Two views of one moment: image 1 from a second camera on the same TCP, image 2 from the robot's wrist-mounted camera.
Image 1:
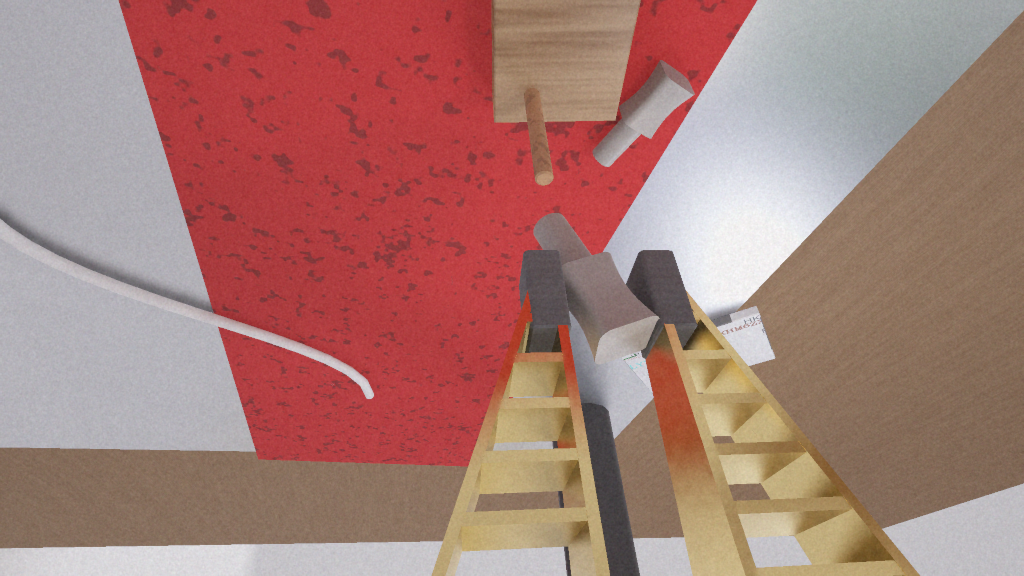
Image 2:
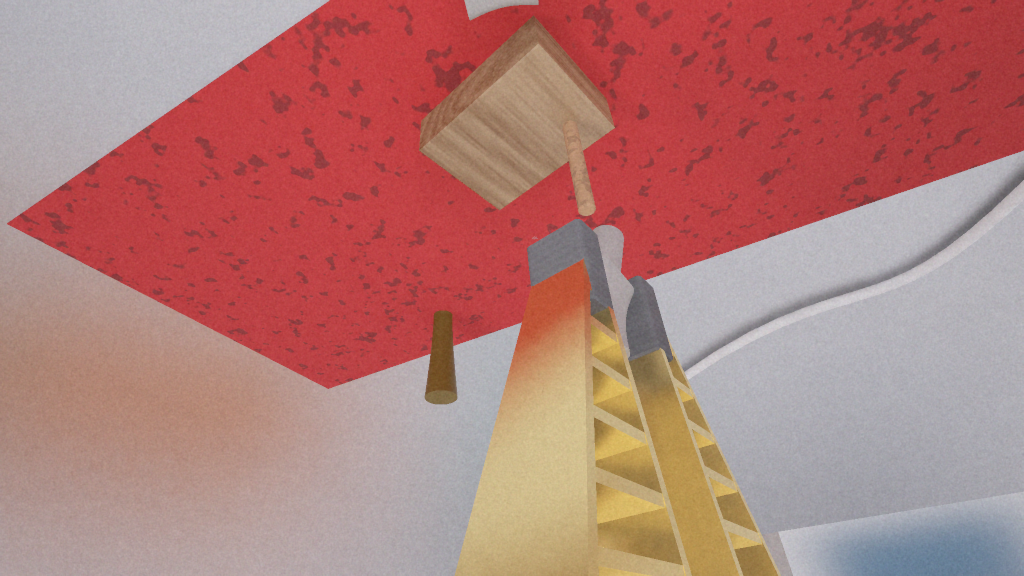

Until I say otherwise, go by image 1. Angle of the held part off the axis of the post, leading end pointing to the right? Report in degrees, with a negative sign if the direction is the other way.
-19
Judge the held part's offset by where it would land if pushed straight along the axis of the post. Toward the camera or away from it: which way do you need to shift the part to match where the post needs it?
Toward
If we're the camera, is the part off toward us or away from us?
away from us
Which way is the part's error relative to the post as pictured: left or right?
Left
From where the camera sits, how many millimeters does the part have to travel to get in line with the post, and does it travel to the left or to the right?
0.6 mm, to the right
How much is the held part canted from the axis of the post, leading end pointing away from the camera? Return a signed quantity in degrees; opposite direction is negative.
+1
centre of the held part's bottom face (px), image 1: (549, 226)
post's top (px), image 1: (544, 179)
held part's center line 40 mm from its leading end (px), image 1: (620, 331)
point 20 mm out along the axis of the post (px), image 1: (551, 228)
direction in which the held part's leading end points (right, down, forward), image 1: [-0.37, -0.69, 0.62]
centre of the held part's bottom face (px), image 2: (606, 238)
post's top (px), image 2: (587, 210)
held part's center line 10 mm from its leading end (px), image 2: (603, 259)
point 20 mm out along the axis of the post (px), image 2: (597, 259)
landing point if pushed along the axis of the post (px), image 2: (598, 203)
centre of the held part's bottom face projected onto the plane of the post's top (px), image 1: (543, 190)
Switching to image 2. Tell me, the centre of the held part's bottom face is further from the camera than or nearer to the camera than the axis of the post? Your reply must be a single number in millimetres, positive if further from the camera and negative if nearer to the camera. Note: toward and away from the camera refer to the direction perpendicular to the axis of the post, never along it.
-2.1
